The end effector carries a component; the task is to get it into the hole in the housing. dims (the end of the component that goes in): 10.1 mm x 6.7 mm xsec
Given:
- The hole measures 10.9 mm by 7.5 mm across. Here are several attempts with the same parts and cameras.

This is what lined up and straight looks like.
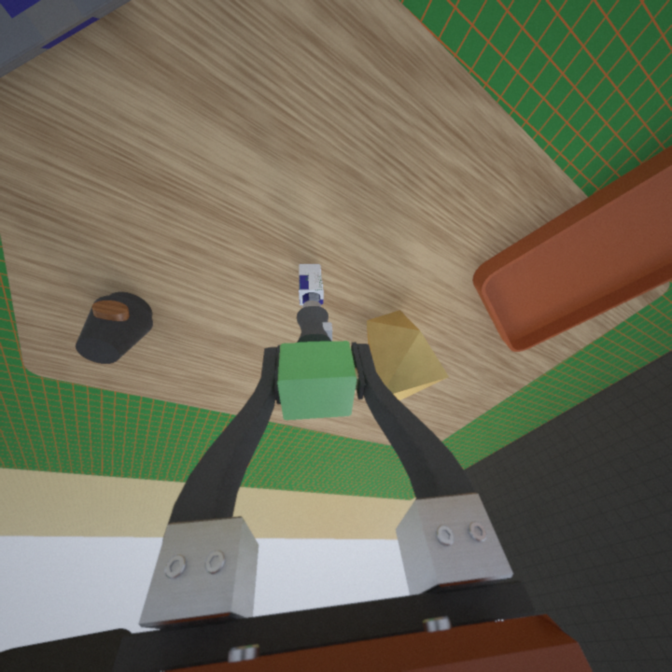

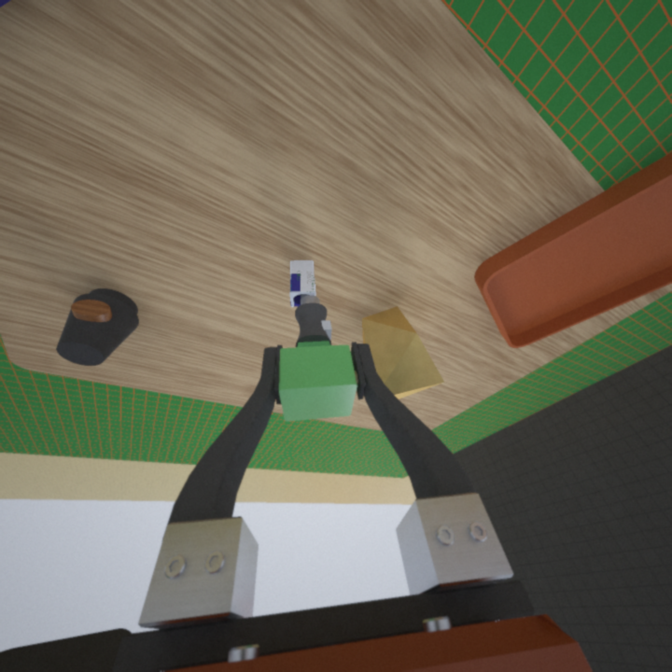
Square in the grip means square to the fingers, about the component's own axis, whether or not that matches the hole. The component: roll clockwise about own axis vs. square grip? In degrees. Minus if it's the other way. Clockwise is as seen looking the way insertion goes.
0

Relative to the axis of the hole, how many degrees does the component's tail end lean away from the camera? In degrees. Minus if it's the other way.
1

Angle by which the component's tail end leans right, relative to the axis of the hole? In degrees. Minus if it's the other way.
1
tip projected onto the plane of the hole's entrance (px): (309, 299)
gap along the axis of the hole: 0 mm

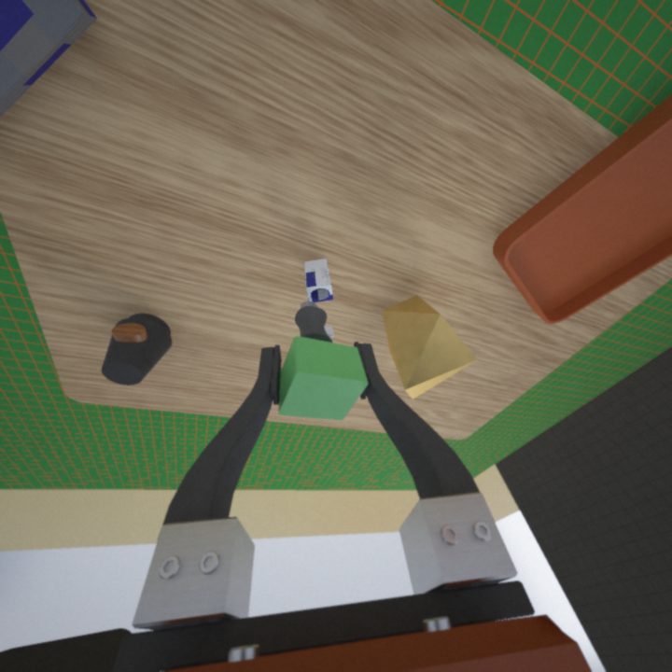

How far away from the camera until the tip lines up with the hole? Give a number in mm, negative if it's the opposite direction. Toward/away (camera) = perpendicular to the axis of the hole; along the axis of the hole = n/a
-5

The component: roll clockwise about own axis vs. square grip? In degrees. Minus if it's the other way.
19

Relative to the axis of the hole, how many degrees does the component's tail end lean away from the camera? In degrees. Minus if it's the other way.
0

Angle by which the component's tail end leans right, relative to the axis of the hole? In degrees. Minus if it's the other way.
2
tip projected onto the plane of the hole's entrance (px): (309, 303)
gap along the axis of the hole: 3 mm

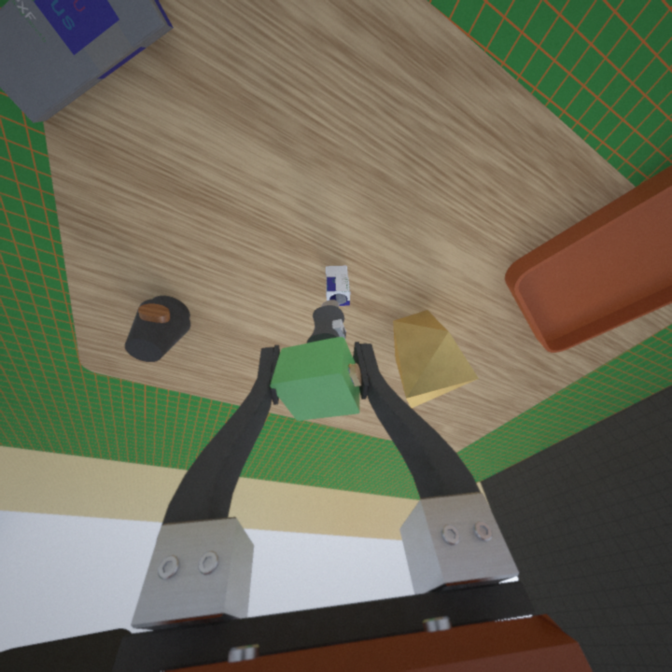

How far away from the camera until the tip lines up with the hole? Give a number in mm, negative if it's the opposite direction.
3

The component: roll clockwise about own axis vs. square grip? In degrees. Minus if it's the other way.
-21

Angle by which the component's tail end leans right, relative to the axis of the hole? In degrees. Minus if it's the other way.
-6
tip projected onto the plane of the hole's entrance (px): (330, 295)
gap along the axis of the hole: 9 mm

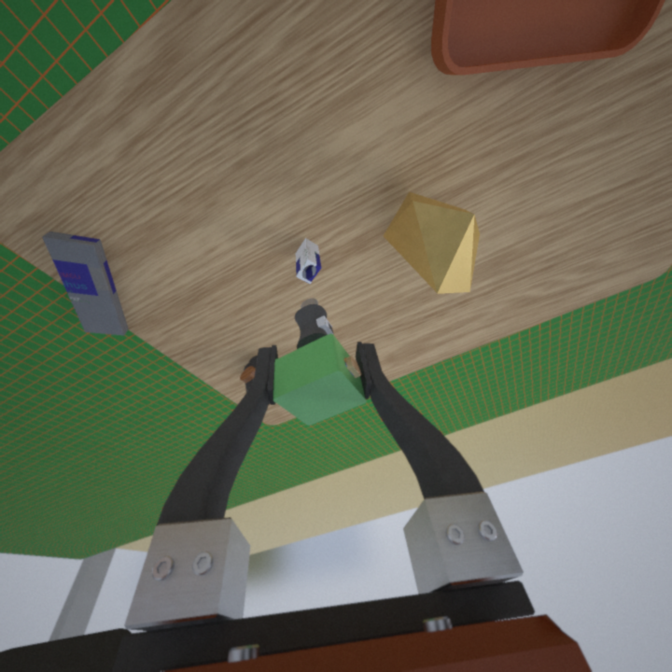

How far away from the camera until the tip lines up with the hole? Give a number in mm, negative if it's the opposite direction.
-3

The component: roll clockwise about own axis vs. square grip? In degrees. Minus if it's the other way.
-30

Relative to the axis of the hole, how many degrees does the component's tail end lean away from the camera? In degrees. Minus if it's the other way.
1

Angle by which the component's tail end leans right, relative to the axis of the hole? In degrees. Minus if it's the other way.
2
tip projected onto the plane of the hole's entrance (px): (307, 277)
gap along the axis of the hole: 28 mm

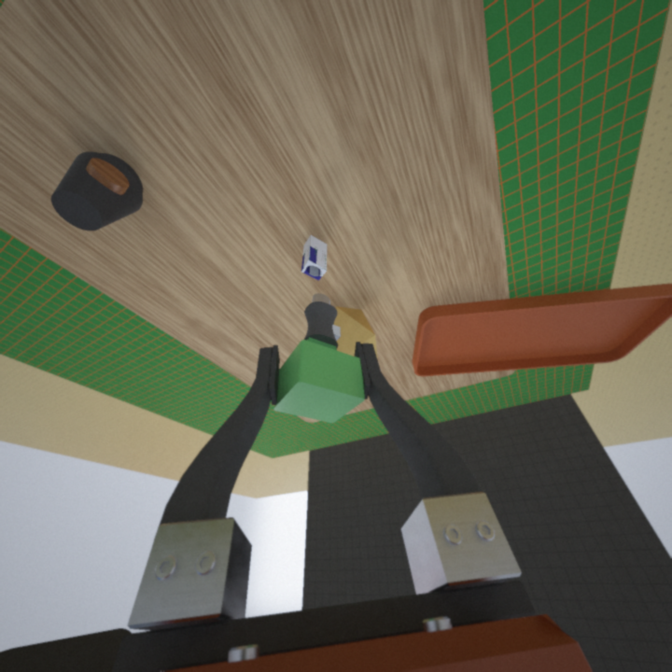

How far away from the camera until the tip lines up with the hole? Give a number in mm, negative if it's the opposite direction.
10

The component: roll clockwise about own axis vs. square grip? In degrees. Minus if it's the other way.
27

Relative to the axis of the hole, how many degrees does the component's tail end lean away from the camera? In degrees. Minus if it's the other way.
0

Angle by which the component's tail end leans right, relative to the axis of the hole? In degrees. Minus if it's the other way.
0
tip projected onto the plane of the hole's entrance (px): (322, 259)
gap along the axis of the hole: 36 mm

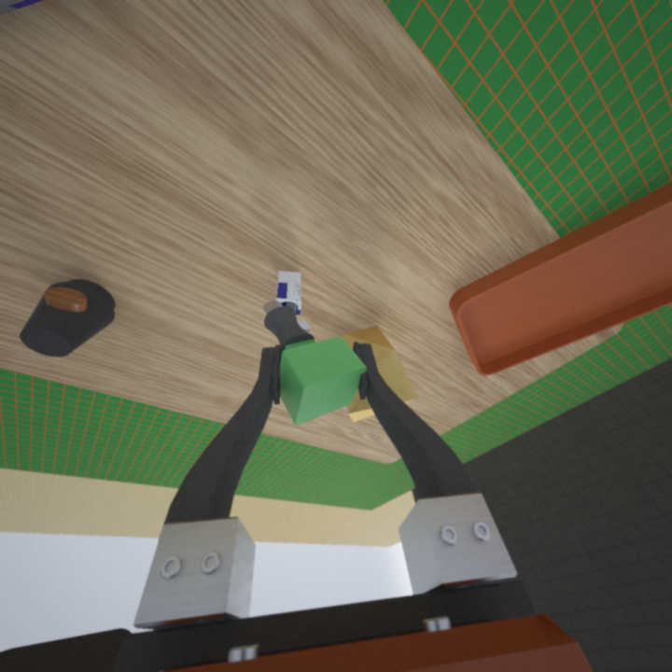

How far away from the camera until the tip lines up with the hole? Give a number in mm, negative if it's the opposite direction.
4

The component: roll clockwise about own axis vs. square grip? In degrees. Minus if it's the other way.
12

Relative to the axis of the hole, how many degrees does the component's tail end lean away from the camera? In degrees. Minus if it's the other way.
1

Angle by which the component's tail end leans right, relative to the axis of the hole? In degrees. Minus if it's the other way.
26
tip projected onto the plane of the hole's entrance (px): (272, 300)
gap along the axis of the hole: 5 mm

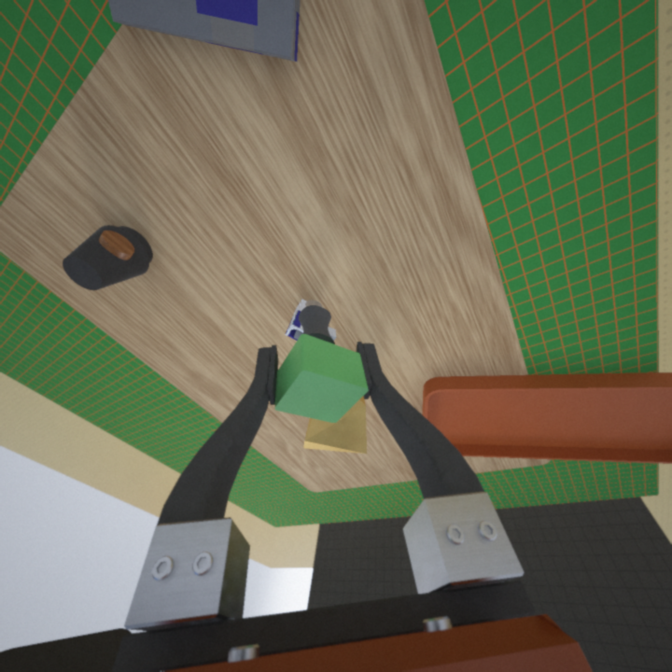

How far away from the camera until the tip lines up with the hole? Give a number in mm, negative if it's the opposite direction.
30

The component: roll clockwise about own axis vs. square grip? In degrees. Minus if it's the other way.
28

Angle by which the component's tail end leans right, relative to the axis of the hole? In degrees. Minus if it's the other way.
14
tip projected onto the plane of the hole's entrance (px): (315, 300)
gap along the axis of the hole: 5 mm
